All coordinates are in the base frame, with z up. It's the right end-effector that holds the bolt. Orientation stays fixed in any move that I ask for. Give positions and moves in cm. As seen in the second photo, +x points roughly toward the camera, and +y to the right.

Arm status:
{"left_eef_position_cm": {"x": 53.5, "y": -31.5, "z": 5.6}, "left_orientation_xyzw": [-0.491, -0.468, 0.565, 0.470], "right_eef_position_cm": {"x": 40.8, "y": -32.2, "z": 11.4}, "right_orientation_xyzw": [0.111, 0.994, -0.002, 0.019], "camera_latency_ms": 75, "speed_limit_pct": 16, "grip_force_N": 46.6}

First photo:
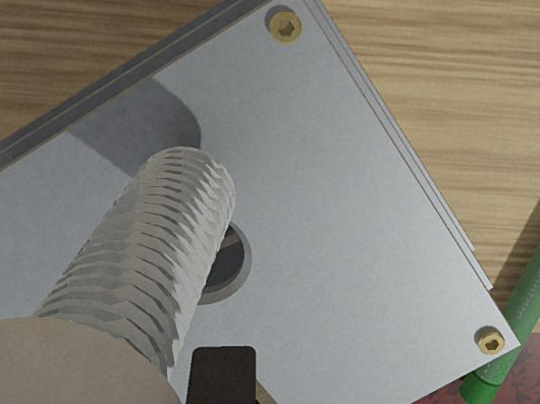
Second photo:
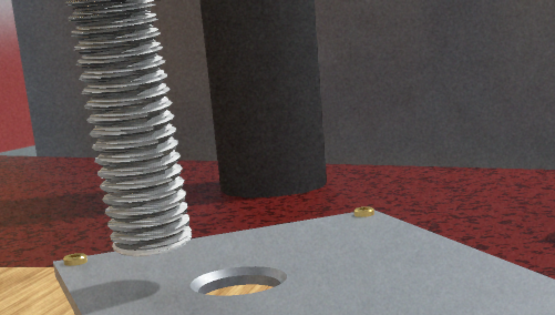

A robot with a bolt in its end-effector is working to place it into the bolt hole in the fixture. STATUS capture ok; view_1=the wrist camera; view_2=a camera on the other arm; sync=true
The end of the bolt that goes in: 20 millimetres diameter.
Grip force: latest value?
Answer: 46.6 N
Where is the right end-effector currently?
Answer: {"x": 40.8, "y": -32.2, "z": 11.4}
